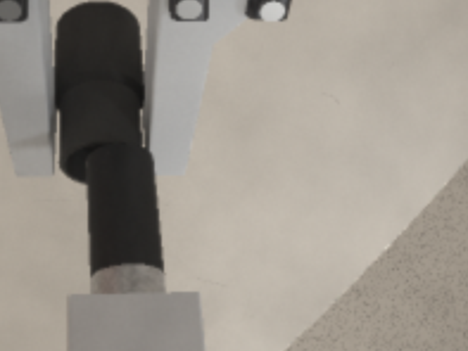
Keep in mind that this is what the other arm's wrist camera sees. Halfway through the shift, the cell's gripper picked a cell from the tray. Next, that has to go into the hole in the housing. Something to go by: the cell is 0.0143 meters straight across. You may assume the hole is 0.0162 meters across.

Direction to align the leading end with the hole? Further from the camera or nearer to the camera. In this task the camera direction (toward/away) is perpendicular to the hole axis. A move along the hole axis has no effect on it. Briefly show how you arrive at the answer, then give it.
Leading end at (119, 160), hole at (101, 165)
Gap along the axis ≈ 3.4 mm
Pushed straight in, it lands at (119, 147)
Its miss has a component of 17.6 px nearer to the camera
Scale that way ≈ 2.52 px/mm
Offset = 17.6 / 2.52 = 7.0 mm
So: further
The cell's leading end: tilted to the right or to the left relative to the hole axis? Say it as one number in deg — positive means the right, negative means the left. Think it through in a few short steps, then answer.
Leading end at (119, 160)
20 mm back along its center line: (125, 246)
If it were straight, that would be at (123, 246)
The difference has a component of 1.9 px to the right
At about 5.12 px/mm, that's 1.9 / 5.12 = 0.4 mm
Its back end leans asin(0.4 / 20) = 1° that way, so its leading end points to the left
So: -1
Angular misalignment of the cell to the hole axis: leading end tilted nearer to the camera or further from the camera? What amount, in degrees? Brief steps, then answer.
Leading end at (119, 160)
20 mm back along its center line: (125, 246)
If it were straight, that would be at (123, 246)
The difference has a component of 0.4 px further from the camera
At about 2.18 px/mm, that's 0.4 / 2.18 = 0.2 mm
Its back end leans asin(0.2 / 20) = 1° that way, so its leading end points nearer to the camera
So: 1° nearer
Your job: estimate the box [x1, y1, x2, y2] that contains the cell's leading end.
[85, 141, 153, 177]
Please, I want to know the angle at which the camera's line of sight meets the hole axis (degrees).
57
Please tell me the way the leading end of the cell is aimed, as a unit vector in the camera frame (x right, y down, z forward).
[-0.04, -0.87, 0.48]
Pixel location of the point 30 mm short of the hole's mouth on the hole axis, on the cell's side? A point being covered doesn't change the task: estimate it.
(104, 291)
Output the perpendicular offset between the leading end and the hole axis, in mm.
8.0
